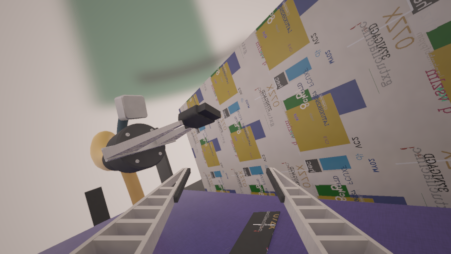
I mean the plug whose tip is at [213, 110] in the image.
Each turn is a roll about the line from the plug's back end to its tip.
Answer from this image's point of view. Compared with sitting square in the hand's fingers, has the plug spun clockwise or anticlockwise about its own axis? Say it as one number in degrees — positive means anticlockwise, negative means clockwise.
-26.6

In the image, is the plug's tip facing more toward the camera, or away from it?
Toward

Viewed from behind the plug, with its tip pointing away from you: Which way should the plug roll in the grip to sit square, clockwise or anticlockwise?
Clockwise
